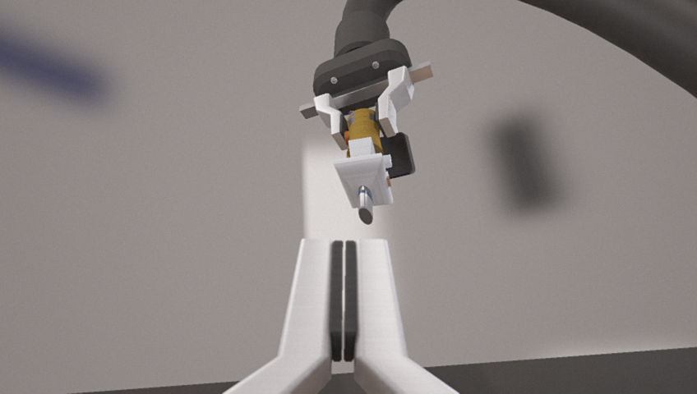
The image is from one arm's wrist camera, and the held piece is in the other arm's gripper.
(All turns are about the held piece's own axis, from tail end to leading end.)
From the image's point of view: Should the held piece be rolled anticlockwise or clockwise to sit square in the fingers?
Anticlockwise
